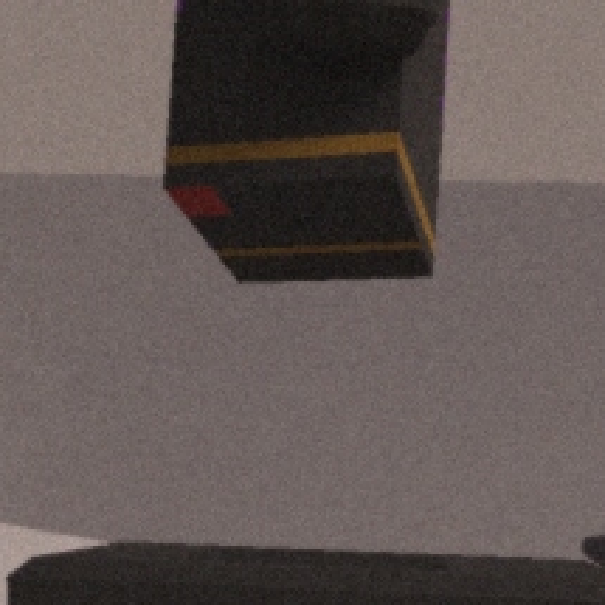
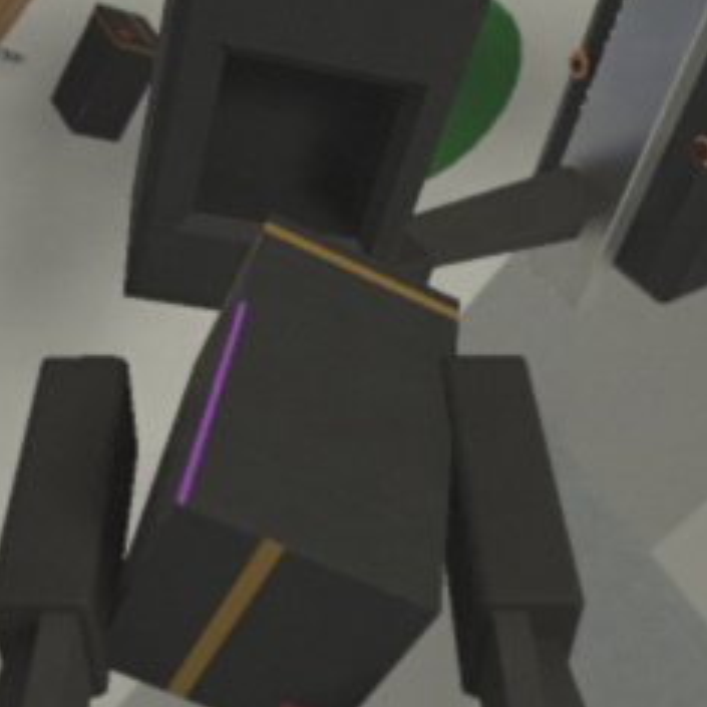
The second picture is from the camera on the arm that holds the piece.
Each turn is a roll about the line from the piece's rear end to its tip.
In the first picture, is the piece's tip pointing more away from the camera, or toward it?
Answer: Toward
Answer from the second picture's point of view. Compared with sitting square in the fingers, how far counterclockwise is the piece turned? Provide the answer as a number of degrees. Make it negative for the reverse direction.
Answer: -24
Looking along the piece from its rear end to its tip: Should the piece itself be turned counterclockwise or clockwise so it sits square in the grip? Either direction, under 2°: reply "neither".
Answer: Counterclockwise
